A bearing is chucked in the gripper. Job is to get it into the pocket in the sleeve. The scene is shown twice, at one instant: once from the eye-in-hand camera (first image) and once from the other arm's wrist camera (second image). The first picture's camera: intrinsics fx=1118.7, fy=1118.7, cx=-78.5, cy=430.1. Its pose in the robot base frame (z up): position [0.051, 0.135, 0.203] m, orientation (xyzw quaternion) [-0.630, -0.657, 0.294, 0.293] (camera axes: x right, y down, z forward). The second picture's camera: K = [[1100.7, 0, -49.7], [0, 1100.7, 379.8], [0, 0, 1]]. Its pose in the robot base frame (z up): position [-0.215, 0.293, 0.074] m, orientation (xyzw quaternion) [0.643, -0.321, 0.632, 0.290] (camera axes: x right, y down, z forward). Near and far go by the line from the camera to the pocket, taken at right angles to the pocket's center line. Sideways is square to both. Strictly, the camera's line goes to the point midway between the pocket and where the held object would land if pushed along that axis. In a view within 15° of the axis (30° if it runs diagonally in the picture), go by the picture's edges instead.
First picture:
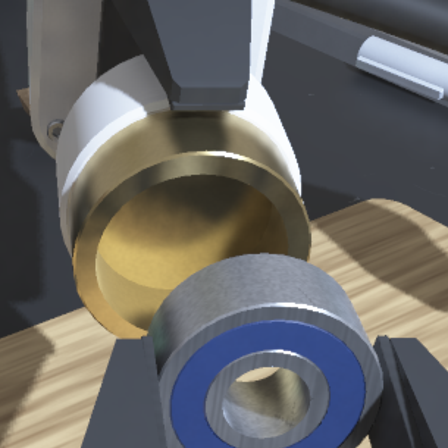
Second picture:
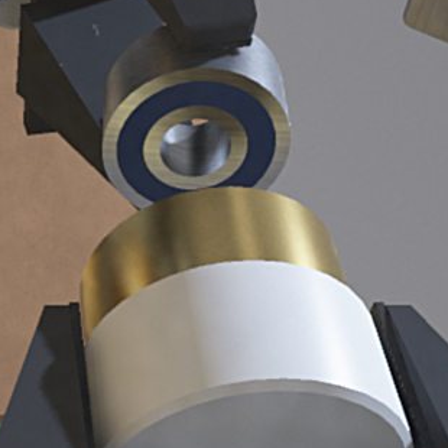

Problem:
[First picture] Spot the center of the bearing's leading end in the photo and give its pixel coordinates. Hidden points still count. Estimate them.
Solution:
(249, 348)
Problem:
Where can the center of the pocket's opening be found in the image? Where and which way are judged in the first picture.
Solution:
(190, 259)
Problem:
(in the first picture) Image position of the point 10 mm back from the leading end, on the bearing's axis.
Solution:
(261, 385)
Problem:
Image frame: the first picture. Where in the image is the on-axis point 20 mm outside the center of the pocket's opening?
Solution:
(208, 333)
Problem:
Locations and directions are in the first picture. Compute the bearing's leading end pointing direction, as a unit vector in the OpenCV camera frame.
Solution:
[0.09, -0.57, 0.82]
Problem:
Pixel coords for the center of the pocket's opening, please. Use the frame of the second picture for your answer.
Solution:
(205, 282)
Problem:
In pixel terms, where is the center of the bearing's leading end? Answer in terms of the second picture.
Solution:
(195, 148)
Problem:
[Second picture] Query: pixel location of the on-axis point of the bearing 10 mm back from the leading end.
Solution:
(192, 112)
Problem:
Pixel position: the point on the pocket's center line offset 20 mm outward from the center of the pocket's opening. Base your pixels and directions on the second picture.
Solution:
(187, 193)
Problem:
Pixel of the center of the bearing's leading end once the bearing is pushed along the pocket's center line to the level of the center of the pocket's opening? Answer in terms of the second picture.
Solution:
(219, 258)
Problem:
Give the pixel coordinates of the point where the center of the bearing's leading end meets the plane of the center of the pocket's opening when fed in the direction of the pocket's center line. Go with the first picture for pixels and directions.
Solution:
(223, 253)
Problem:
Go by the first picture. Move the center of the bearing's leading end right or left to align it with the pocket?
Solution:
Left
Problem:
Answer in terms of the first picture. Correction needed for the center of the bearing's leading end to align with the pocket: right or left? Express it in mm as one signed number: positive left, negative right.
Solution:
5.1
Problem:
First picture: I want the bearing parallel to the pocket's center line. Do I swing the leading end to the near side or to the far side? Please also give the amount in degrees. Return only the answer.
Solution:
Near side, 6°
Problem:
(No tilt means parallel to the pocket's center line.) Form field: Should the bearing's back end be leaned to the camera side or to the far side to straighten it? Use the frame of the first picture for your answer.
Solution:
The back end should be leaned 6° to the far side.
